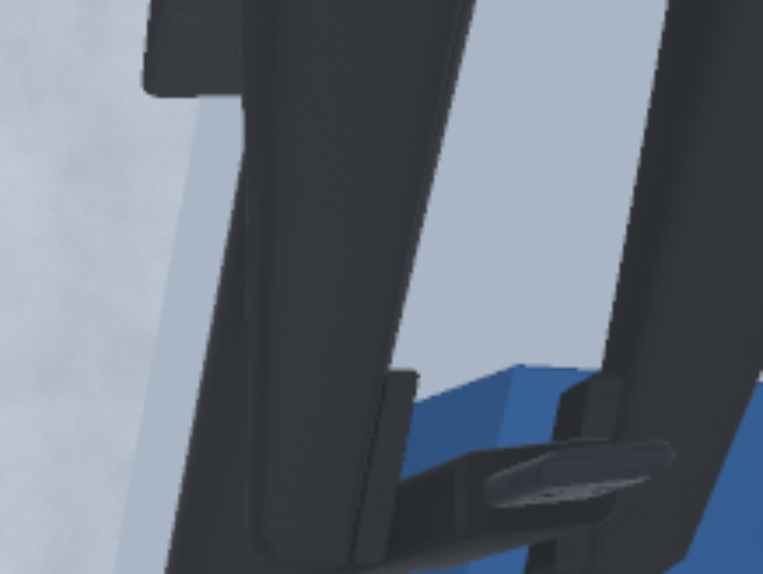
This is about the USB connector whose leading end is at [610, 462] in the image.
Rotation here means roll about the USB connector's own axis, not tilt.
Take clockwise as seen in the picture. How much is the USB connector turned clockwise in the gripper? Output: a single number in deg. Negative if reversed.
-10

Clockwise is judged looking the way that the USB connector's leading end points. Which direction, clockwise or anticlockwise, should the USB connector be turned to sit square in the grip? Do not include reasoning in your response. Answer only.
anticlockwise
